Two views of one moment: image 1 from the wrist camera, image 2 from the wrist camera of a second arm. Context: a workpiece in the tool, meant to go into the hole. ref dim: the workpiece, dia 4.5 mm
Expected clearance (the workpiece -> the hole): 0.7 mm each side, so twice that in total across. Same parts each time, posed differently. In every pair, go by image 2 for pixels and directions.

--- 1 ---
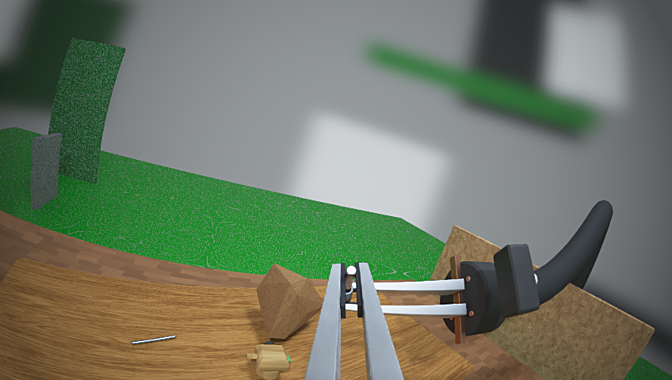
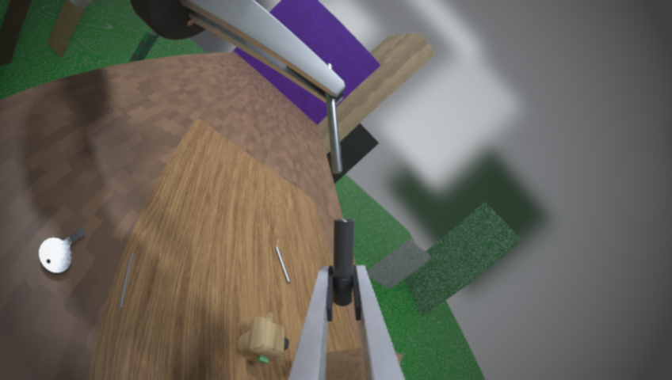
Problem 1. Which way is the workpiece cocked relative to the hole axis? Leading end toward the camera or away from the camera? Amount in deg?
Away, 0.2 degrees
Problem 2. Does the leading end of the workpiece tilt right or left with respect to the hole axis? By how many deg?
Right, 6.3 degrees
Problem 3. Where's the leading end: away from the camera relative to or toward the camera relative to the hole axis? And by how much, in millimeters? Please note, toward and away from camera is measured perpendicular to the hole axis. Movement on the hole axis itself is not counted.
Toward, 0.3 mm
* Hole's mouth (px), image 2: (344, 219)

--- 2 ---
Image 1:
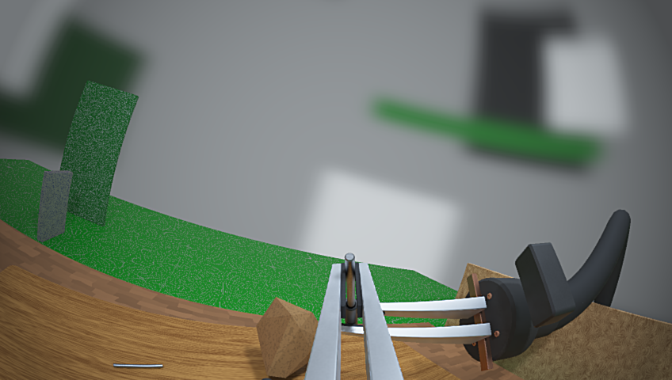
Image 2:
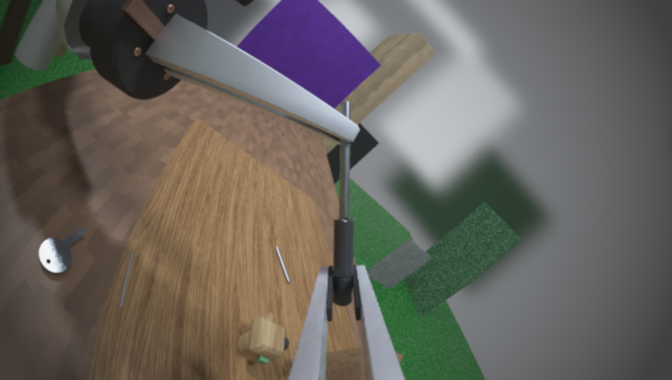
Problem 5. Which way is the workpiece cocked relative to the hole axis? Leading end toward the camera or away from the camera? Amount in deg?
0.0 degrees
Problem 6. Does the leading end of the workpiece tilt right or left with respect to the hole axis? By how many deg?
0.0 degrees
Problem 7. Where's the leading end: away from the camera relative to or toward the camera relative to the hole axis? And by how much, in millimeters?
Toward, 0.3 mm
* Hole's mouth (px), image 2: (344, 219)

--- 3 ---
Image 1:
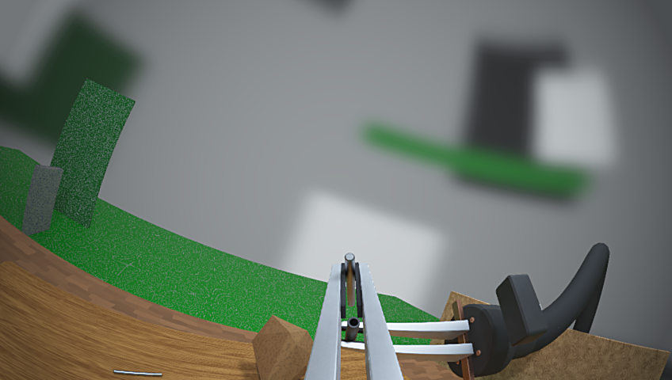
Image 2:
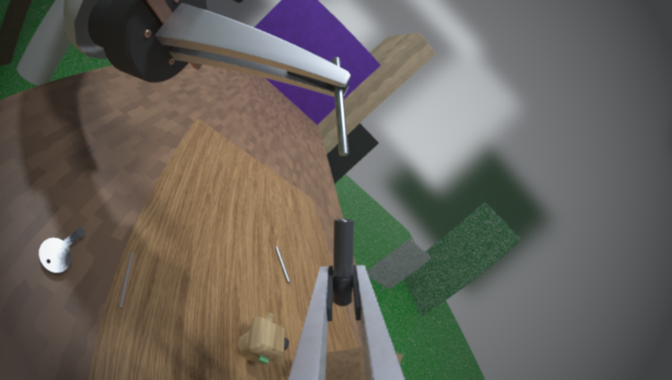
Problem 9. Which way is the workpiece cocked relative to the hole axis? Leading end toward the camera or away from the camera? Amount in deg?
Toward, 4.4 degrees
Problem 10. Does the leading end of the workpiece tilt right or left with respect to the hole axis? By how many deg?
Right, 5.4 degrees
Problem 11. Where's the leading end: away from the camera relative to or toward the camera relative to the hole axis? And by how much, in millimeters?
Away, 3.8 mm
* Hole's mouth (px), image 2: (344, 219)

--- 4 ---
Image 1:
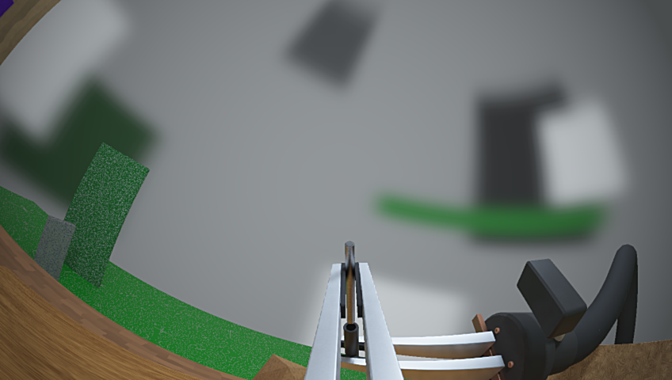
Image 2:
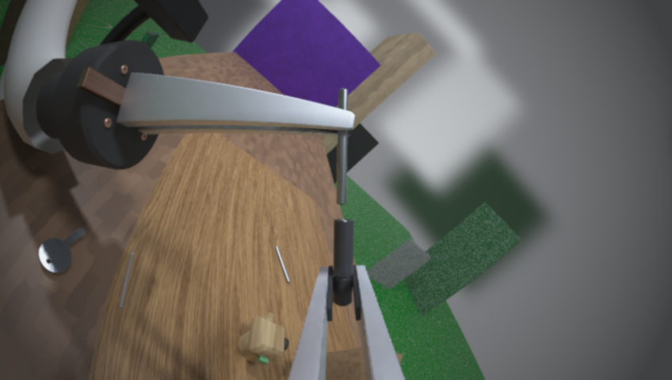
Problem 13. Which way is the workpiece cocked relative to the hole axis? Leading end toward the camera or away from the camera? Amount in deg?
Away, 0.8 degrees
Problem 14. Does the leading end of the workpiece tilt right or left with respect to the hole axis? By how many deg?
Left, 0.2 degrees
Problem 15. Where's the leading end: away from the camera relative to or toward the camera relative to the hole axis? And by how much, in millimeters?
Toward, 0.2 mm
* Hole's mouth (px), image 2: (344, 219)

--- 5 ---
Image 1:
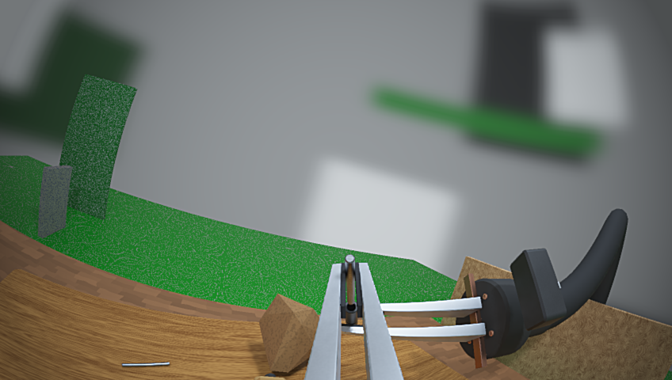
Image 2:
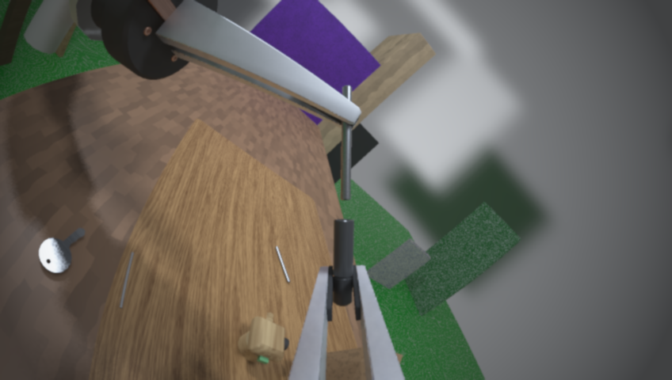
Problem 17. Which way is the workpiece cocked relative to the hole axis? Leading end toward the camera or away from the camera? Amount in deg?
Away, 0.2 degrees
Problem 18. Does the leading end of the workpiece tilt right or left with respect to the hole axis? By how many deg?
0.0 degrees
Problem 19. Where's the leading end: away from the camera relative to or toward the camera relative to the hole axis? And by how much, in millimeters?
0.0 mm
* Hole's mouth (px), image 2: (344, 219)

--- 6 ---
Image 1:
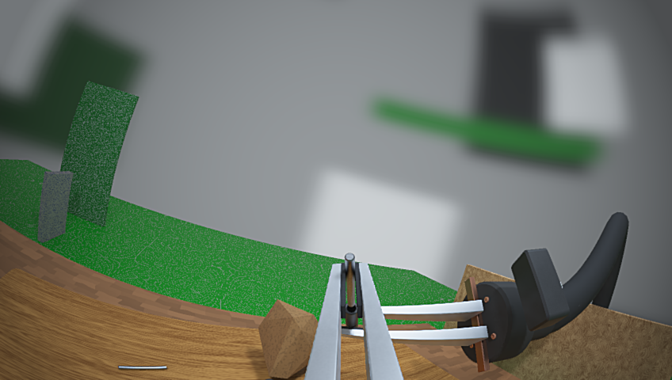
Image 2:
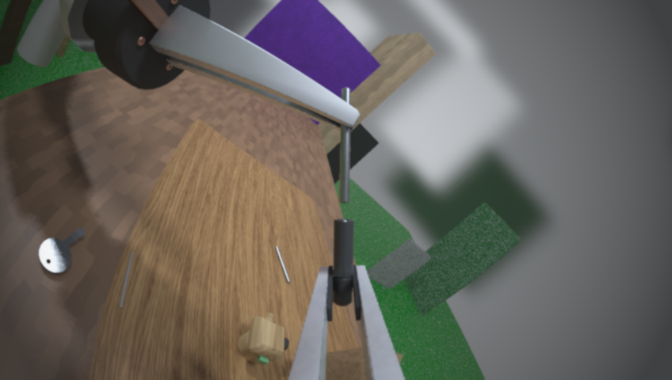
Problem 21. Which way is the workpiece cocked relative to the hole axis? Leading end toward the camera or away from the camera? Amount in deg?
0.0 degrees
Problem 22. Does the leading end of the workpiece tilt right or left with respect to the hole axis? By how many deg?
0.0 degrees
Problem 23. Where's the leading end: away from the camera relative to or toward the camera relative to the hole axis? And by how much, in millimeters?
0.0 mm
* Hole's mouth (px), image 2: (344, 219)
